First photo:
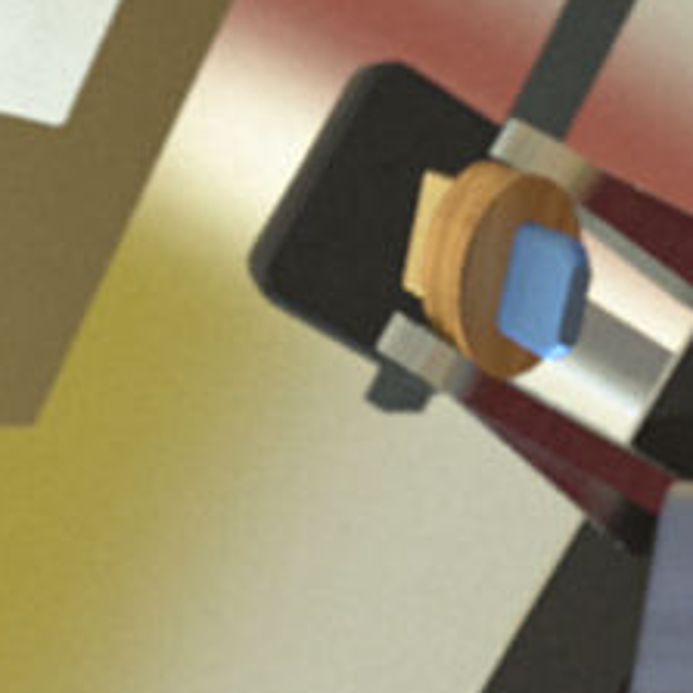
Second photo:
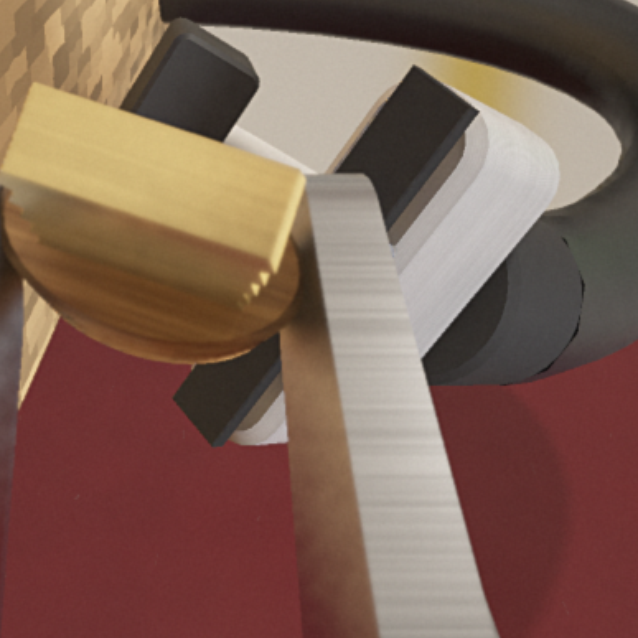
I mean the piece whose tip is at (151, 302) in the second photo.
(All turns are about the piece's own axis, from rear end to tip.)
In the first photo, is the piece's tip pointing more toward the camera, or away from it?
Toward
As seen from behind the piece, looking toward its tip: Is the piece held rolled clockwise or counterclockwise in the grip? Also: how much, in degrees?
19° clockwise
